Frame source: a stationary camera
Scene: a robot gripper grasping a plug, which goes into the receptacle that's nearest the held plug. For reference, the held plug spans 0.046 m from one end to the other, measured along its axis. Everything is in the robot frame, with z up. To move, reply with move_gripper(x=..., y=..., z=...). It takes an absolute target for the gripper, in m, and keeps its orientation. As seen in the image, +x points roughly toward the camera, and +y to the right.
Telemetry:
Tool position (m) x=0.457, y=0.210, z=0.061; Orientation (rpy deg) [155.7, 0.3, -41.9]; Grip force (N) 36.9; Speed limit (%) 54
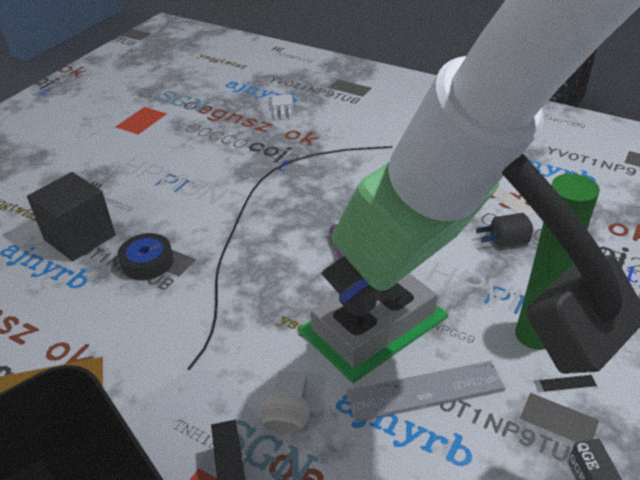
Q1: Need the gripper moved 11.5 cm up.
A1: move_gripper(x=0.457, y=0.210, z=0.176)
